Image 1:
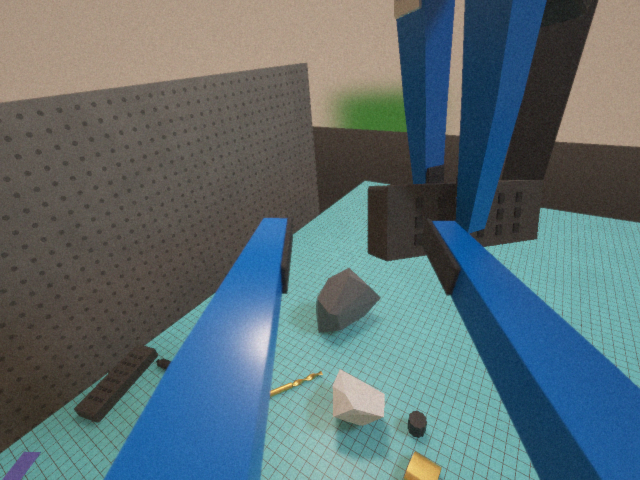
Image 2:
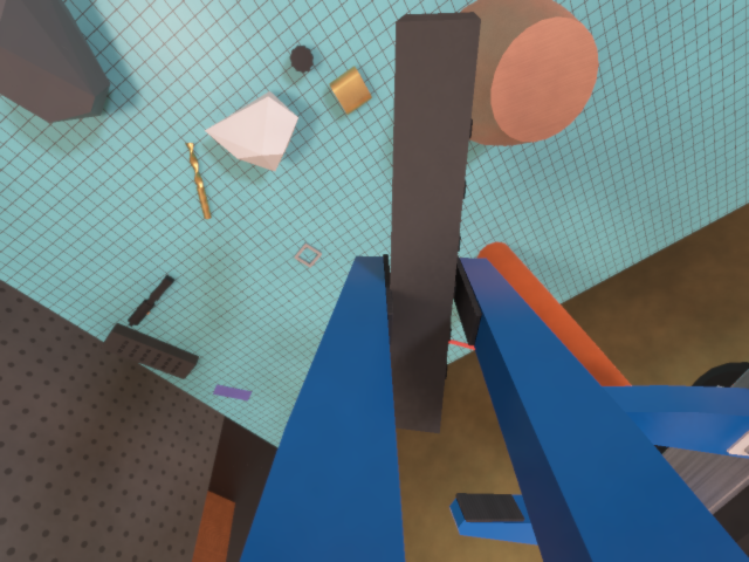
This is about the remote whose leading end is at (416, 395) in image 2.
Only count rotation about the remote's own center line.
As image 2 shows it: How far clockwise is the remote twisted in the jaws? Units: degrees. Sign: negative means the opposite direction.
10

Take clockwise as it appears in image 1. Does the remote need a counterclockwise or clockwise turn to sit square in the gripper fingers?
Clockwise

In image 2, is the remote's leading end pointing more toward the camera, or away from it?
Away

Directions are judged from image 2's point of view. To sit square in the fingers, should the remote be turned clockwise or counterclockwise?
Counterclockwise
